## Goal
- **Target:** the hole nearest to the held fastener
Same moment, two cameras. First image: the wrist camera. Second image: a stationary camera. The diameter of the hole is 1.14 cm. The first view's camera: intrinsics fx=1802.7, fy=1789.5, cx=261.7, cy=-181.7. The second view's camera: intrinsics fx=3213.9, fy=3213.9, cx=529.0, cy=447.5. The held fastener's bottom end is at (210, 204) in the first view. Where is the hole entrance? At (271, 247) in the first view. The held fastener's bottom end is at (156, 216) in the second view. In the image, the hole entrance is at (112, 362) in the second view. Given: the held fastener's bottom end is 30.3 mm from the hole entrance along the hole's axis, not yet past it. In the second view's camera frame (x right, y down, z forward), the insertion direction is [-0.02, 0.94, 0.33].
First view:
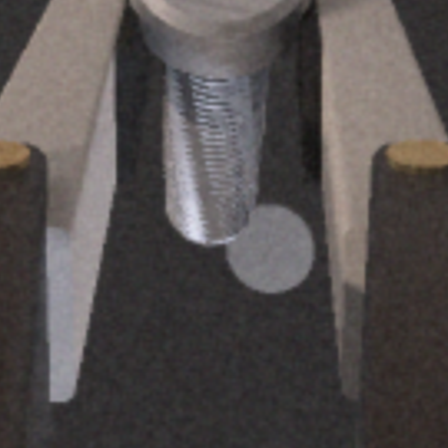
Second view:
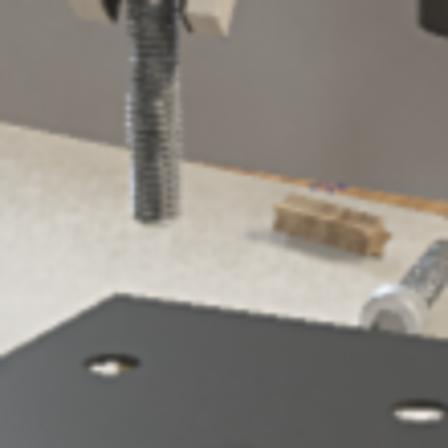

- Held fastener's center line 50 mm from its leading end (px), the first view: (219, 7)
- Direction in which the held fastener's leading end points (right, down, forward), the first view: [-0.04, 0.53, 0.85]
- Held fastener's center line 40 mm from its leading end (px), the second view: (153, 22)
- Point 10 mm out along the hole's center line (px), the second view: (111, 314)
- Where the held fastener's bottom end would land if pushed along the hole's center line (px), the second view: (158, 366)
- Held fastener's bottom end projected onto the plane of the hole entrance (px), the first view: (196, 245)

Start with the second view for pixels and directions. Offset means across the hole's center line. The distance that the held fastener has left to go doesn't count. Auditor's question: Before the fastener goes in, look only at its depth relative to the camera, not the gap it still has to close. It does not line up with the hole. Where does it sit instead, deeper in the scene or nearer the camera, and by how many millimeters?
Nearer the camera, 2.5 mm

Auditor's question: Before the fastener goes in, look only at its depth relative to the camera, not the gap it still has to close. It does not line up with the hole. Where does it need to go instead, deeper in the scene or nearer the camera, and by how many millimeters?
Deeper in the scene, 2.5 mm

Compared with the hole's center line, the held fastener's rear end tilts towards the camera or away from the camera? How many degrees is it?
Towards, 10°

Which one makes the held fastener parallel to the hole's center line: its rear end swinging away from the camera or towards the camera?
Away

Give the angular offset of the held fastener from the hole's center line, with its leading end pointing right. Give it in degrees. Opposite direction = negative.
0
